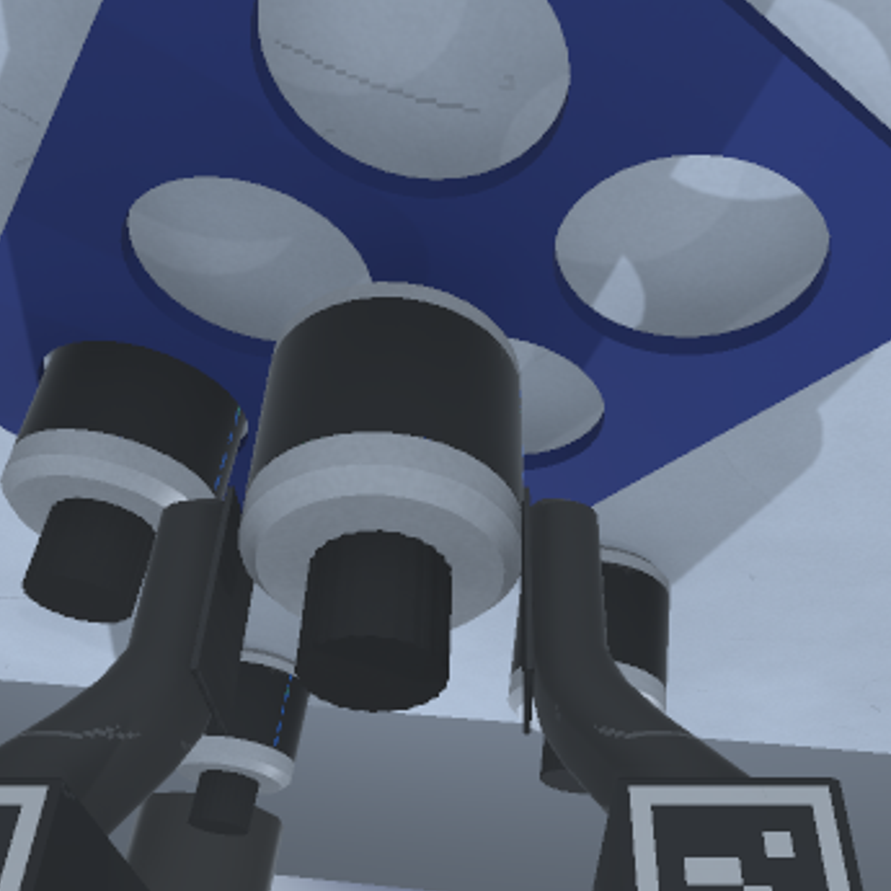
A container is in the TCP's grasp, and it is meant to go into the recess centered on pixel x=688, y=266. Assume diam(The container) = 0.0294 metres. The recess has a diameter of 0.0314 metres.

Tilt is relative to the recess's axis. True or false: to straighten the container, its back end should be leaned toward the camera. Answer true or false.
false
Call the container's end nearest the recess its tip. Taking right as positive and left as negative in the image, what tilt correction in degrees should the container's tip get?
6°
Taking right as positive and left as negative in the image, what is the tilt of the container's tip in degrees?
-6°
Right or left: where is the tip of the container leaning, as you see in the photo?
left
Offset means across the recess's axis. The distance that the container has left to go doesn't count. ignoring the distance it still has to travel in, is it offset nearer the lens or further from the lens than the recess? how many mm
further from the lens, 11.6 mm
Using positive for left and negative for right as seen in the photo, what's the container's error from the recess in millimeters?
+32.4 mm
